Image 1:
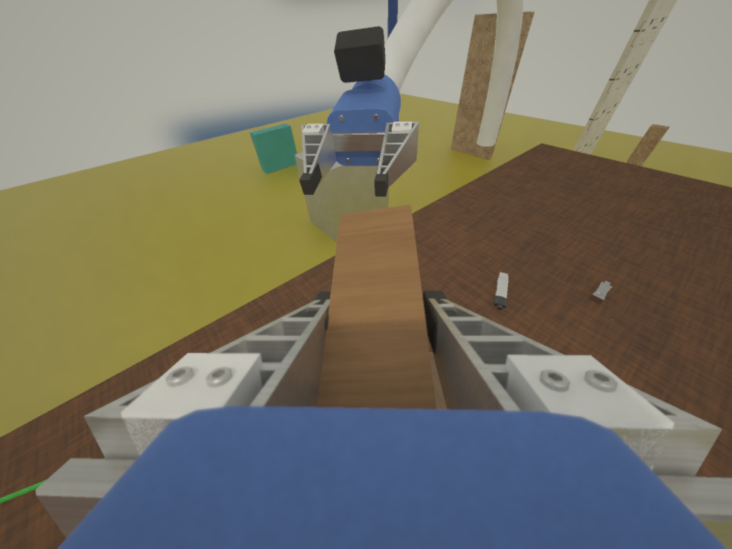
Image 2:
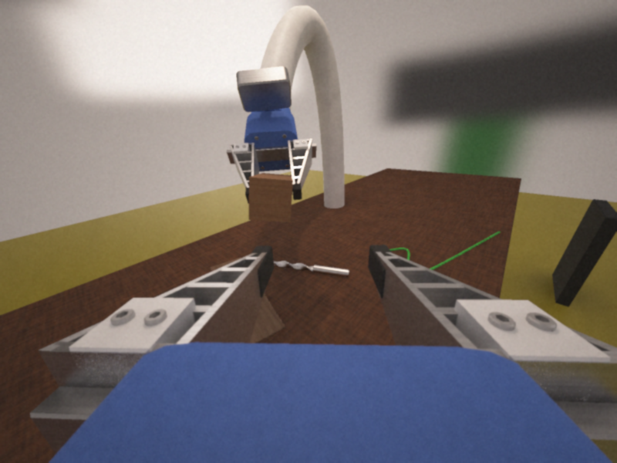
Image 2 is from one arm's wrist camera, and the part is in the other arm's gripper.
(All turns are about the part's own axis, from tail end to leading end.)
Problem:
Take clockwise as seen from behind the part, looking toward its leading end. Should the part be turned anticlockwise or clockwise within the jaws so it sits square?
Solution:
clockwise
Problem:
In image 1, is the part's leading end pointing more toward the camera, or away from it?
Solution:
away
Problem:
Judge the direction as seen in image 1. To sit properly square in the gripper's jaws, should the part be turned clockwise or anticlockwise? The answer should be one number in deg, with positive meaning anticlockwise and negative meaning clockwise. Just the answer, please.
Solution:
-9
